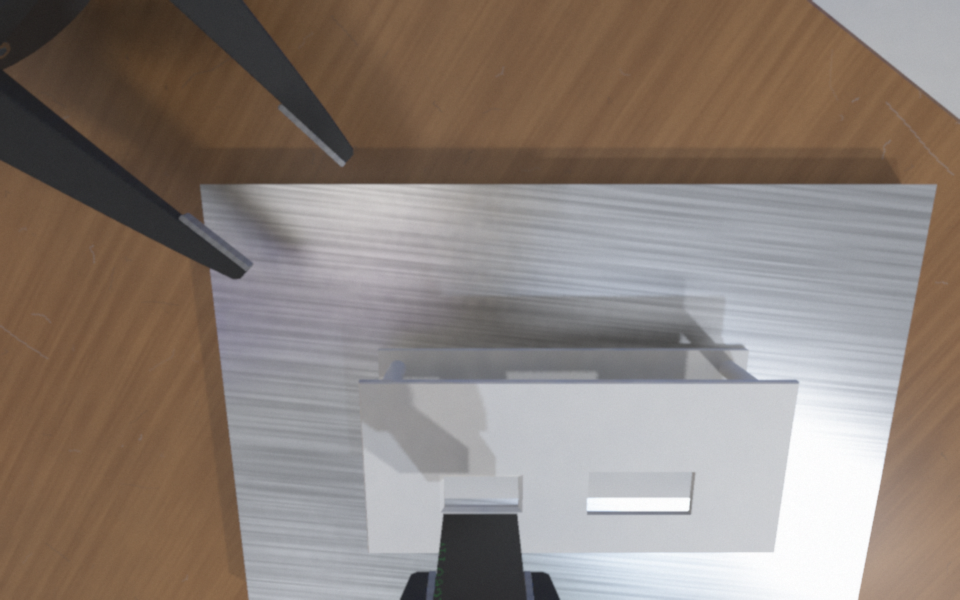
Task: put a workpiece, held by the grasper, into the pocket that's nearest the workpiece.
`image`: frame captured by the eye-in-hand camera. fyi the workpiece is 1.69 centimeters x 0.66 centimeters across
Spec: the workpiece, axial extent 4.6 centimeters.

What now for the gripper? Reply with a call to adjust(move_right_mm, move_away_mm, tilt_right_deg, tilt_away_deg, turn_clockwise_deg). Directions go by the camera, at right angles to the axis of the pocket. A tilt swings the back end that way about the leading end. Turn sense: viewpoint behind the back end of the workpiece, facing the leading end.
adjust(0.3, -0.3, 0, 0, 0)
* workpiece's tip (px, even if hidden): (480, 523)
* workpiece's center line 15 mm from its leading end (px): (480, 571)
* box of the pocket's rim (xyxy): [443, 478, 519, 509]
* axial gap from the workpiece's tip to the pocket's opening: 11.1 mm
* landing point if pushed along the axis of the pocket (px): (480, 494)
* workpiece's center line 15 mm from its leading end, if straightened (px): (480, 571)
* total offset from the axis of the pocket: 0.4 mm
